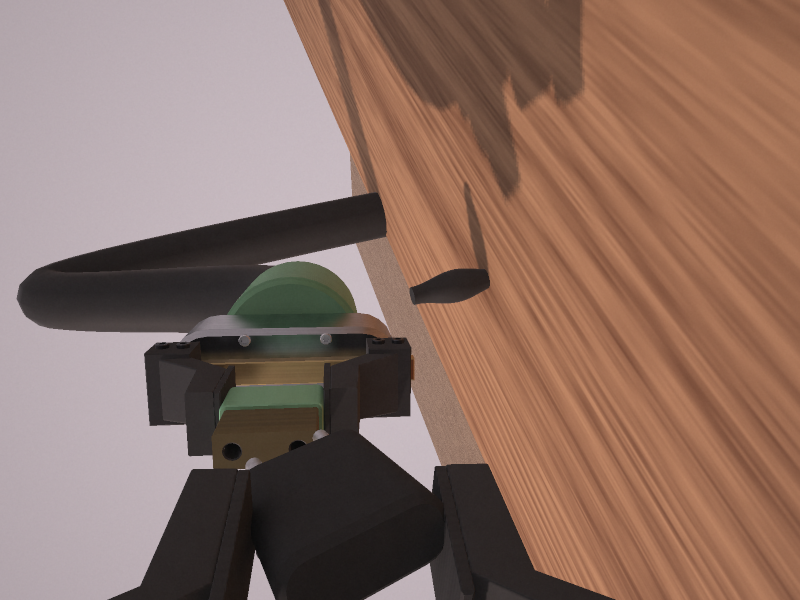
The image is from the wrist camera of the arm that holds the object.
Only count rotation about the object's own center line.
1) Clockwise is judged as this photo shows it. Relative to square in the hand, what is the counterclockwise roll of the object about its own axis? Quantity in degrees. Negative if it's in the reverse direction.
+17
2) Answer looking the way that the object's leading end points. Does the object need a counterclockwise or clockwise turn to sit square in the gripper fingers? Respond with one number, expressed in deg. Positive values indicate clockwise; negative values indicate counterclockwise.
+17
